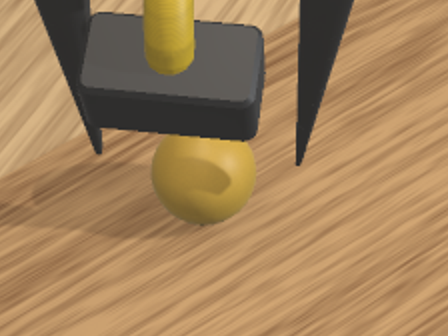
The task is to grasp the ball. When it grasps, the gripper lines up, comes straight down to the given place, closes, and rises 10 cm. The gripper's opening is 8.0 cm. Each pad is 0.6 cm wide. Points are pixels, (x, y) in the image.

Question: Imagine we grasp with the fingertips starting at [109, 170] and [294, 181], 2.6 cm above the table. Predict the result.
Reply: It's held firmly, and lifts cleanly.
